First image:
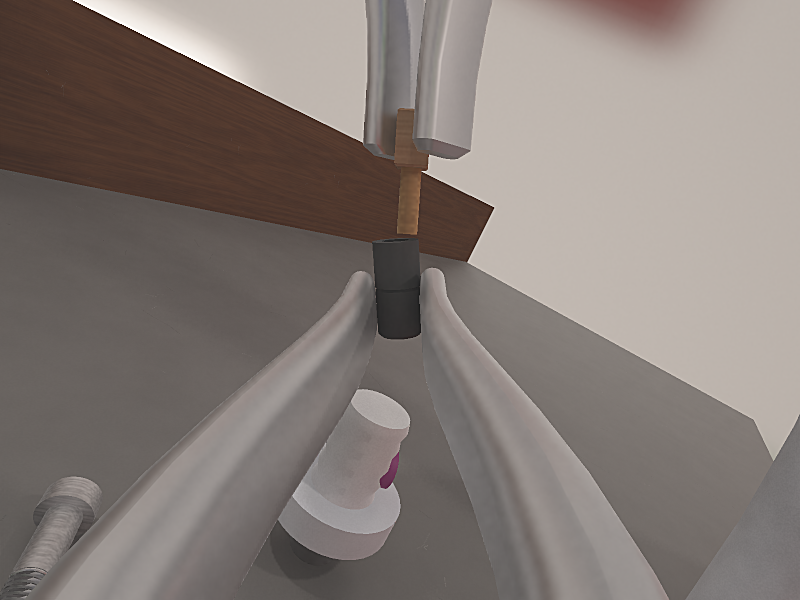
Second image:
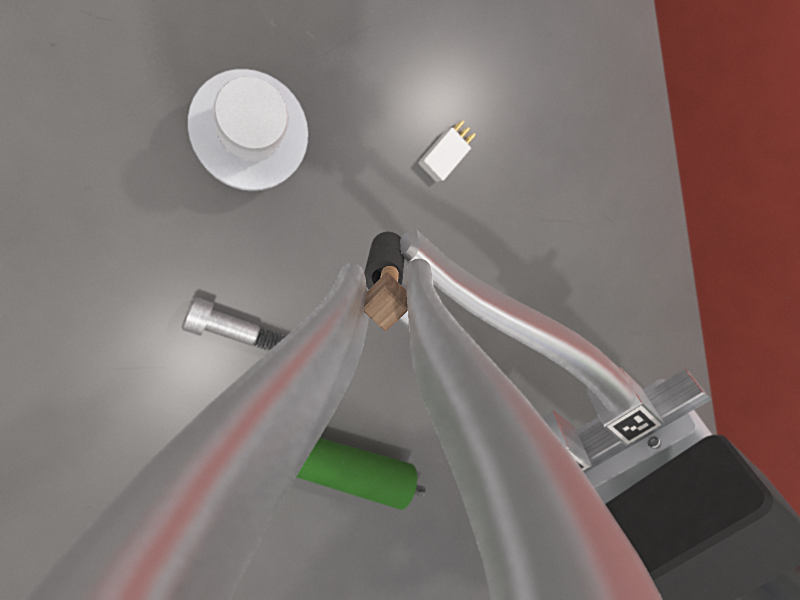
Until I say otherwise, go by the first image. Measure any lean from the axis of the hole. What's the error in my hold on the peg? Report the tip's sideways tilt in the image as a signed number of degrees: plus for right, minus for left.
-7°

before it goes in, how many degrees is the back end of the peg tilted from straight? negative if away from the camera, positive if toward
-4°

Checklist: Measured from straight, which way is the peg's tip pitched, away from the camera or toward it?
The tip is pitched 4° toward the camera.

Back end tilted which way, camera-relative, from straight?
Away from the camera.

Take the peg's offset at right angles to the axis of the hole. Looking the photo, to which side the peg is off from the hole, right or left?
Right

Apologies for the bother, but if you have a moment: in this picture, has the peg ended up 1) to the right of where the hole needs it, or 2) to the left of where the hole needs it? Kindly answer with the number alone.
1

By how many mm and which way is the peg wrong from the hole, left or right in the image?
2.9 mm right
